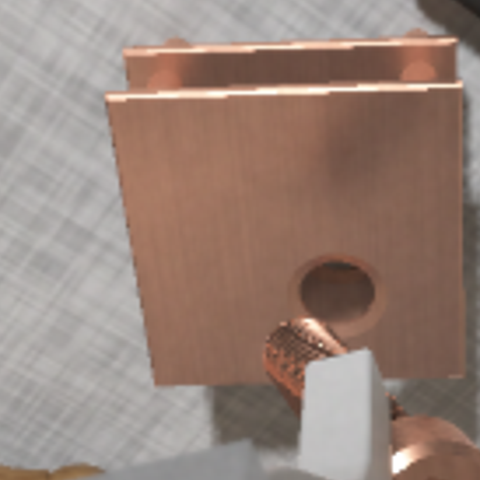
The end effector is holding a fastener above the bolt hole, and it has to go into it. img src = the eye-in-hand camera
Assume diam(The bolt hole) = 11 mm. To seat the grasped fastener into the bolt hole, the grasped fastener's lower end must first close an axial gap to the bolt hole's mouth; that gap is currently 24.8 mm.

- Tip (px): (299, 352)
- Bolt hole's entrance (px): (337, 297)
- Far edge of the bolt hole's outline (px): (334, 328)
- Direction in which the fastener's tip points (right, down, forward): [-0.34, -0.36, 0.87]
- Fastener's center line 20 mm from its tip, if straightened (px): (290, 455)
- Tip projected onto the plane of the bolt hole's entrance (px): (308, 250)

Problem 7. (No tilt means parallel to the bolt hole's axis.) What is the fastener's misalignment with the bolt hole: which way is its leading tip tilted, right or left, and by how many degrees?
Left, 18 degrees

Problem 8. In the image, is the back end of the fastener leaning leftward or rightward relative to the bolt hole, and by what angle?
Rightward, 18°

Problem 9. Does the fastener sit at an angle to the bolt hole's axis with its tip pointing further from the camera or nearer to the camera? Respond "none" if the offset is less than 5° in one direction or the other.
Further

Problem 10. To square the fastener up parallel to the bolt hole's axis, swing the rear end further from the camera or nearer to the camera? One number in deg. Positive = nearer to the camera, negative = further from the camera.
-15

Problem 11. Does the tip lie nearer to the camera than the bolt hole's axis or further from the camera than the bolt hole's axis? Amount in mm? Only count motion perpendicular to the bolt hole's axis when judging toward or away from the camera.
Nearer, 8 mm

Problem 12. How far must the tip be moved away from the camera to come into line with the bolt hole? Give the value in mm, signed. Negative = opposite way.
8
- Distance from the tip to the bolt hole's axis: 9 mm
